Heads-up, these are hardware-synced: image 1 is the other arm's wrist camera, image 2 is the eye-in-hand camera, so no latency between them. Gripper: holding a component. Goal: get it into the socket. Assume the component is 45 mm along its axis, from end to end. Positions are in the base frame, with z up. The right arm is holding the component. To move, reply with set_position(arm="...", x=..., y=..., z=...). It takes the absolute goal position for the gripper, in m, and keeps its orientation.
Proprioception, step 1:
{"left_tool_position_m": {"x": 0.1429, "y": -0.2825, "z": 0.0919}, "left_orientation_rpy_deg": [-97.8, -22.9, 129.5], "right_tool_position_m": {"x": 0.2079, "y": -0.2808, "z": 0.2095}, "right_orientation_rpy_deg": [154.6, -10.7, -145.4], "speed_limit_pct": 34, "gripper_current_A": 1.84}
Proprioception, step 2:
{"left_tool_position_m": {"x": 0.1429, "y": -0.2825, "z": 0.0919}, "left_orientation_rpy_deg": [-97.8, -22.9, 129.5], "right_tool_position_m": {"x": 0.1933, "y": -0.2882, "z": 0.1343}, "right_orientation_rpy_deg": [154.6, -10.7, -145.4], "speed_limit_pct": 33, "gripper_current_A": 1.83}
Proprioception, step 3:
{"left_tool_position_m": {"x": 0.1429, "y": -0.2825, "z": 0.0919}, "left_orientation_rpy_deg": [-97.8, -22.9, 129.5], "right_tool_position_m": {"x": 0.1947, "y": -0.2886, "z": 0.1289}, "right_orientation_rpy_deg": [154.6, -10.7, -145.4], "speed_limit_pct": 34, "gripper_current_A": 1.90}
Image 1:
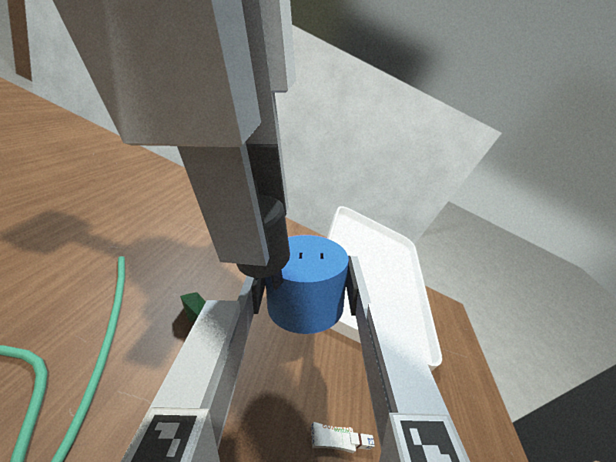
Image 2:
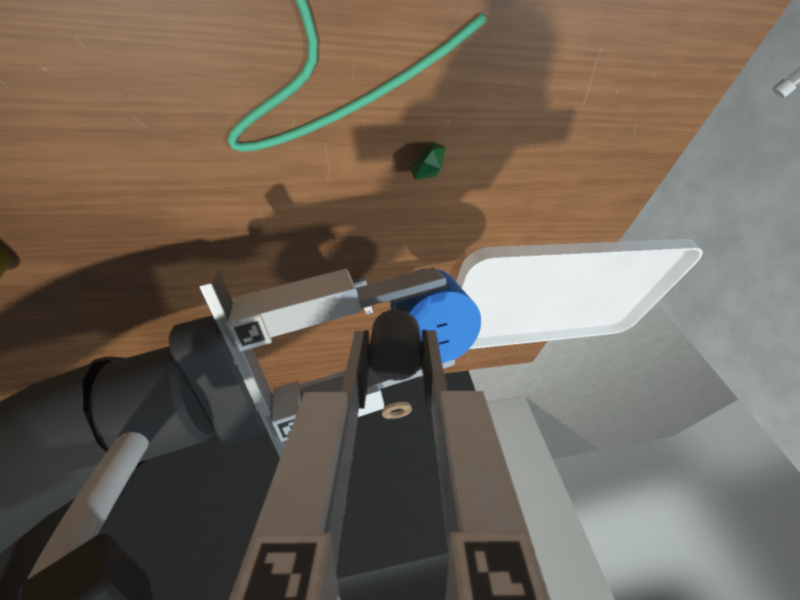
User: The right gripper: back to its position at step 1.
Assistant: set_position(arm="right", x=0.2079, y=-0.2808, z=0.2095)

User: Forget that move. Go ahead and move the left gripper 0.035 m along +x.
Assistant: set_position(arm="left", x=0.1779, y=-0.2825, z=0.0919)

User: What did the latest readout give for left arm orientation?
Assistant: [-97.8, -22.9, 129.5]
